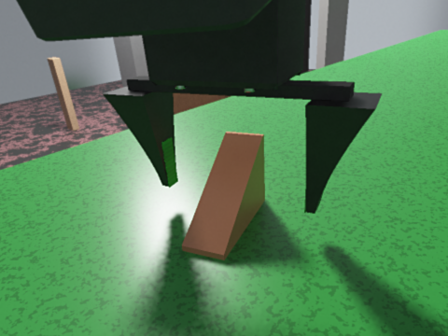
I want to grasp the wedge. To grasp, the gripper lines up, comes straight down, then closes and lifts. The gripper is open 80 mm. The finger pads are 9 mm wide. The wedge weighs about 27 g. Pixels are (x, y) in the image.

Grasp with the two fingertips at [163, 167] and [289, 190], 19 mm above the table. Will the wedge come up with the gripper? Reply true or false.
true
